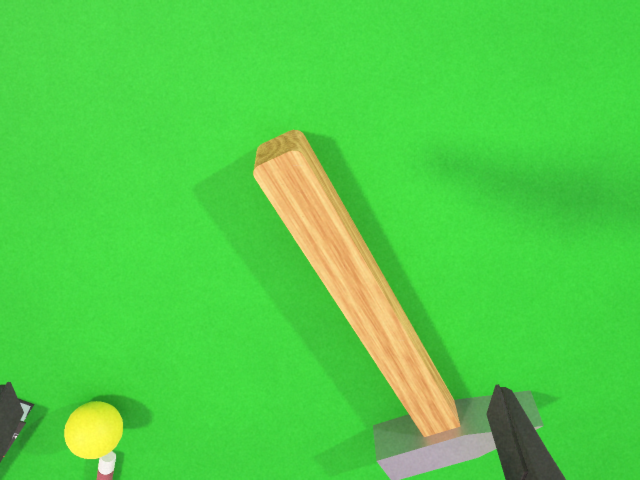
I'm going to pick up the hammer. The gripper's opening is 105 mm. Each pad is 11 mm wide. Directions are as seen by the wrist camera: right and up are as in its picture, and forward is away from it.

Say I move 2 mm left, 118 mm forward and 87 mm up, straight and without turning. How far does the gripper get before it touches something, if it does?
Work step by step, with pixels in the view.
Path of the gripper's tip: (256, 398) to (281, 117)
Height above the table: 158 mm to 11 mm
Nothing is in the way.
Answer: All the way

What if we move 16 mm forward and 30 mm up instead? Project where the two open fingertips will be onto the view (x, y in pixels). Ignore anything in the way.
(51, 256) and (472, 261)

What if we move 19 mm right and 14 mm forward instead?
(126, 381) and (550, 383)

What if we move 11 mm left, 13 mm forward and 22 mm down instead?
(3, 474) and (432, 474)

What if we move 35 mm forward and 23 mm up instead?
(82, 279) and (454, 283)

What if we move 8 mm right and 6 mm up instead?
(55, 367) and (526, 370)
